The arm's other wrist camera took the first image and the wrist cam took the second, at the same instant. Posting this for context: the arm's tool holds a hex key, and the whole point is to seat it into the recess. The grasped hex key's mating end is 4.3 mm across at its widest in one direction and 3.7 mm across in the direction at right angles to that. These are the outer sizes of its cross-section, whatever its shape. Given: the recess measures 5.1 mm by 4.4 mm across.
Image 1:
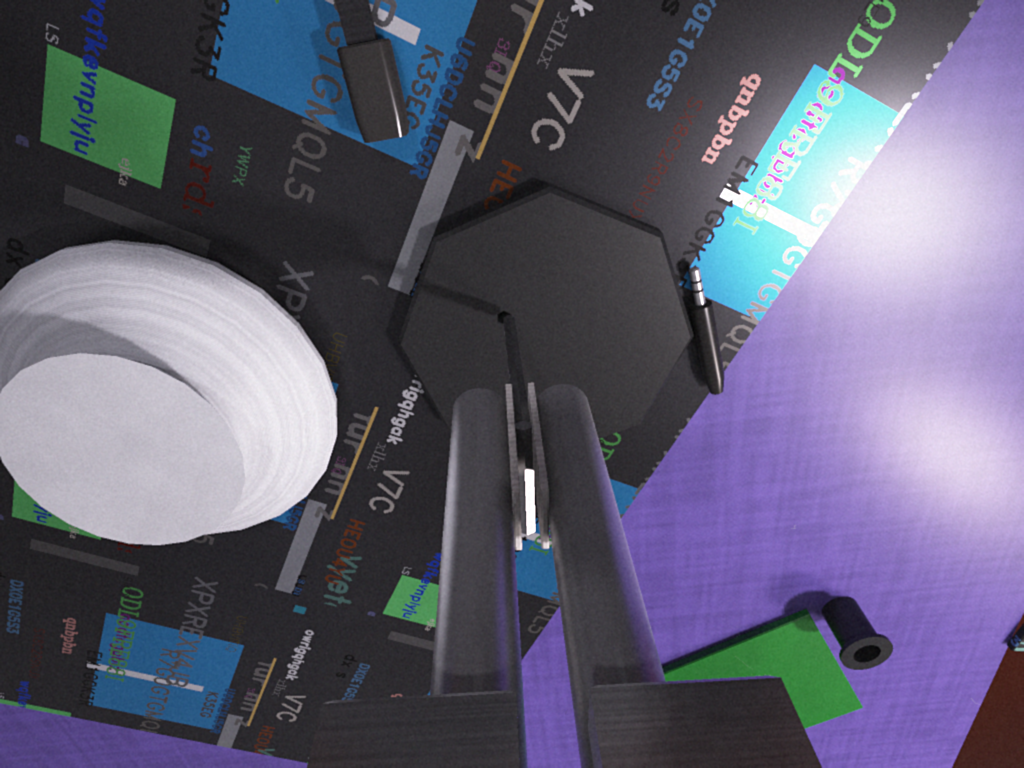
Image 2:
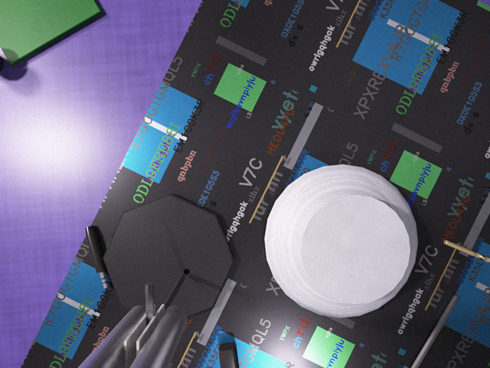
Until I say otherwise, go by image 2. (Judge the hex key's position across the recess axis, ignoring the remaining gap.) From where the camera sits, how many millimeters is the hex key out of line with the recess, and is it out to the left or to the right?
1.6 mm, to the left

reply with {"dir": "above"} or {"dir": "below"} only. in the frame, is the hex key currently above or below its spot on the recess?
{"dir": "below"}

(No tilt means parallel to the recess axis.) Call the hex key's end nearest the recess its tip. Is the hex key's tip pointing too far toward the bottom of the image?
No

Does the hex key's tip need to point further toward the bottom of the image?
Yes
